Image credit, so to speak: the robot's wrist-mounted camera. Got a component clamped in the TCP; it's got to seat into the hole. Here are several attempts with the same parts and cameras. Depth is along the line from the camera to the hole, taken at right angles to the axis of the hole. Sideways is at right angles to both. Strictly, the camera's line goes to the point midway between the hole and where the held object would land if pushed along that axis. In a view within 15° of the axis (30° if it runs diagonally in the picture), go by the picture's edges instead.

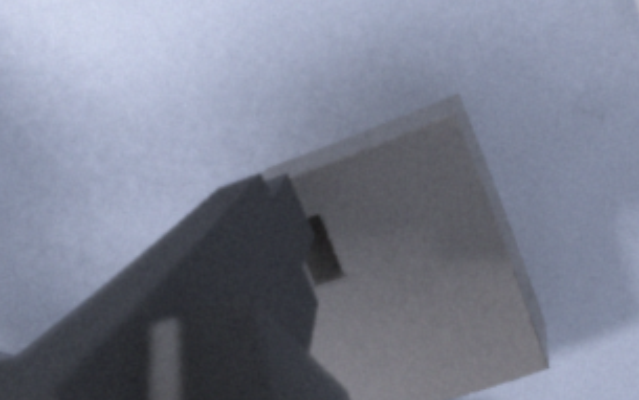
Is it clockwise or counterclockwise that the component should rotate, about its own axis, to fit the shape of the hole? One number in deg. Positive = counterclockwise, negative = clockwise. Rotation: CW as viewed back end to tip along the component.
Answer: 0.0

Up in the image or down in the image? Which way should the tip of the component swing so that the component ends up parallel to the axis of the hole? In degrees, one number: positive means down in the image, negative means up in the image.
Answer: 1.7

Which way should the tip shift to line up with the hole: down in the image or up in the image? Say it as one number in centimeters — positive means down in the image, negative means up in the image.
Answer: 0.85

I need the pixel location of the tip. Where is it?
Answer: (287, 208)

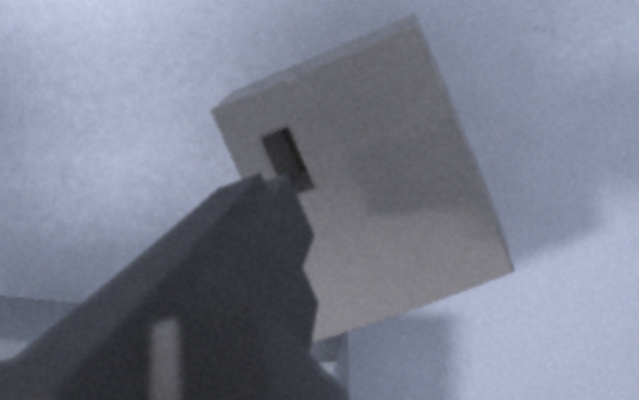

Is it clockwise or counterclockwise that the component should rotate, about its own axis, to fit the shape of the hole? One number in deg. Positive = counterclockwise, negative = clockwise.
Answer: 0.1

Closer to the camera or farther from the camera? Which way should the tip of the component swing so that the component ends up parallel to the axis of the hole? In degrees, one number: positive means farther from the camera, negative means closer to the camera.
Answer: 0.0

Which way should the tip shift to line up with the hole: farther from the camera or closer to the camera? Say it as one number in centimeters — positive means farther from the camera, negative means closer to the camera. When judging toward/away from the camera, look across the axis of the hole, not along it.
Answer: -0.29

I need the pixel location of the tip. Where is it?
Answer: (287, 208)

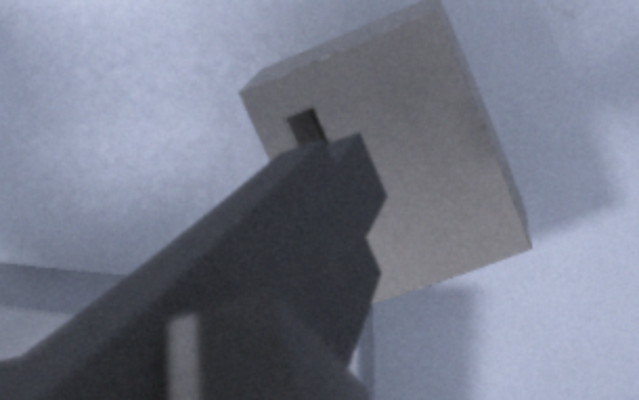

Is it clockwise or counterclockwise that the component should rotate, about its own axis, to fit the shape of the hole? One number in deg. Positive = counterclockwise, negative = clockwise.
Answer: 0.0

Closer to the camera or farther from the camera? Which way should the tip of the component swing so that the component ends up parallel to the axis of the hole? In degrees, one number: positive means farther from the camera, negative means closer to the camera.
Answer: 5.3

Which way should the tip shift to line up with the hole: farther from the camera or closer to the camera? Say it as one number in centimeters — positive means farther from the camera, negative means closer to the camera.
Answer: 0.60

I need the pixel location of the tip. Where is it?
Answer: (360, 168)

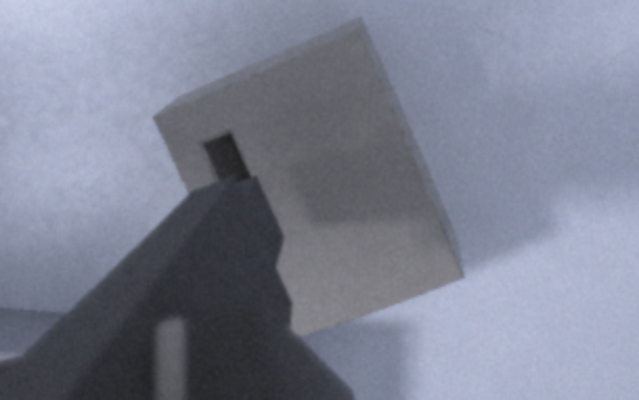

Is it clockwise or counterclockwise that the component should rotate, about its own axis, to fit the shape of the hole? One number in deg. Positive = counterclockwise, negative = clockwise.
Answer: 0.6

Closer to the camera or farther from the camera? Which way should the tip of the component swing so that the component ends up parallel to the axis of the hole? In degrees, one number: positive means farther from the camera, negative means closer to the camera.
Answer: -1.4

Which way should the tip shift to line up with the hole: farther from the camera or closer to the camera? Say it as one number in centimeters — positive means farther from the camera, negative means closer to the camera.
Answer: -0.10

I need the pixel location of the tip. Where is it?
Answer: (257, 210)

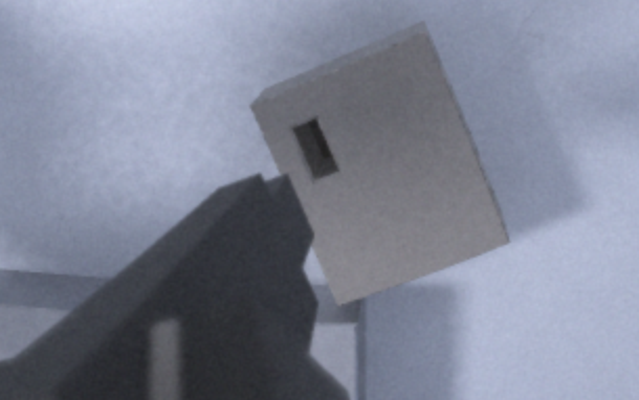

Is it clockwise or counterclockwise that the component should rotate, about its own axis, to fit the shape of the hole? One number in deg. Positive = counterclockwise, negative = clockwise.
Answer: 0.0

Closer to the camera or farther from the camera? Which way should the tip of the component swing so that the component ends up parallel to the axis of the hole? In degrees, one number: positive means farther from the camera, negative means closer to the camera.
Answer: 0.0

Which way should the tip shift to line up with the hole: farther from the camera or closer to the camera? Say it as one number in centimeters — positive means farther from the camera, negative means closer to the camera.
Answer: 0.00

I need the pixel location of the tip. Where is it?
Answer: (287, 208)

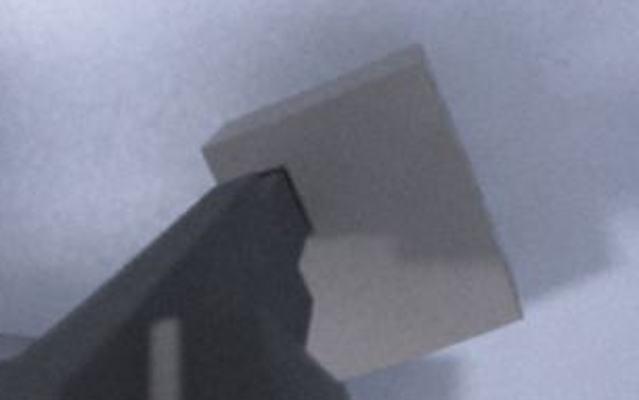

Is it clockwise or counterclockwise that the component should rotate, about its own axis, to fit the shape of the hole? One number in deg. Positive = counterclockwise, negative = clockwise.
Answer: 0.0

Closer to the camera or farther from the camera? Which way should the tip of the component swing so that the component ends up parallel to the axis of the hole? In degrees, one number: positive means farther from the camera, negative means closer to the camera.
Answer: 0.0

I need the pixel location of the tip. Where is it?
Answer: (282, 206)

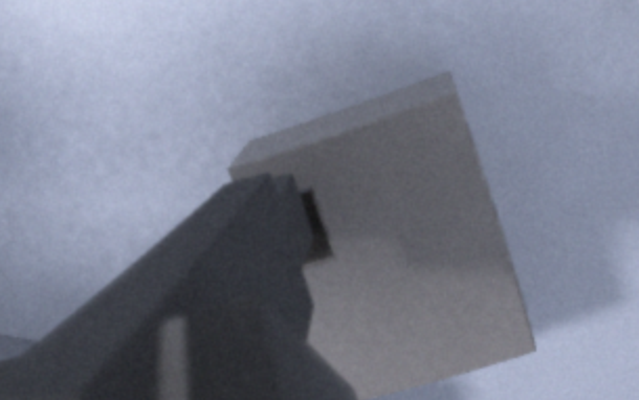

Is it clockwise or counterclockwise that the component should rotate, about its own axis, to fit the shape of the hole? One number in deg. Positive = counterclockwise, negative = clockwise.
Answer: 2.4

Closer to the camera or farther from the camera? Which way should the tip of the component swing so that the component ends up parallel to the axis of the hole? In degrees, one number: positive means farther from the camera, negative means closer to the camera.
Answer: 0.0

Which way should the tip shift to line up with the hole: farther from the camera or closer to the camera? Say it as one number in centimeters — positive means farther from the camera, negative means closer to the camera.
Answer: 0.24

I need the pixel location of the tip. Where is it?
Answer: (289, 207)
